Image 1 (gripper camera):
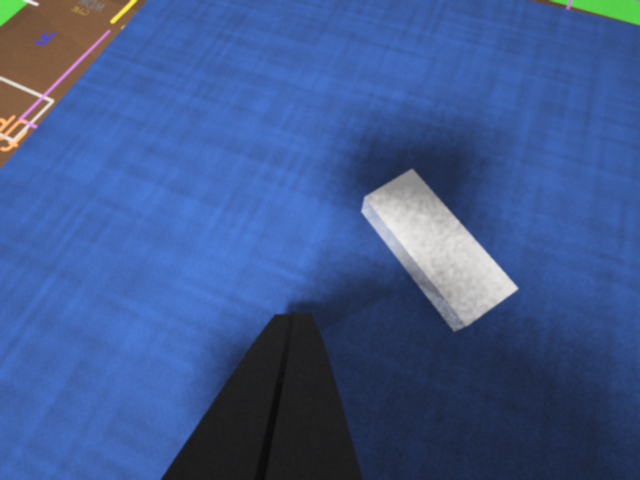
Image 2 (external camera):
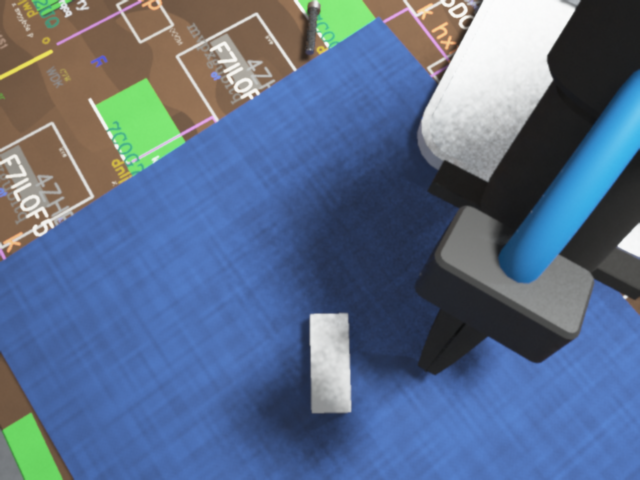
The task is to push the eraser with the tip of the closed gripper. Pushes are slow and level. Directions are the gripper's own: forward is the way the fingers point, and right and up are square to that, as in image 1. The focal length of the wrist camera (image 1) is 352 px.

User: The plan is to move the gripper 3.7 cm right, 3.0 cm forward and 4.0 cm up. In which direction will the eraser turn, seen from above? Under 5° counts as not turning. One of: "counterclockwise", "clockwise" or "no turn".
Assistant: clockwise

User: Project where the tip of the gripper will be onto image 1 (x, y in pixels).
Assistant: (392, 184)

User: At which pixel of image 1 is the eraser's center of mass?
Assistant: (432, 246)

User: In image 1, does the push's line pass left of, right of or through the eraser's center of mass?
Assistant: Left of it
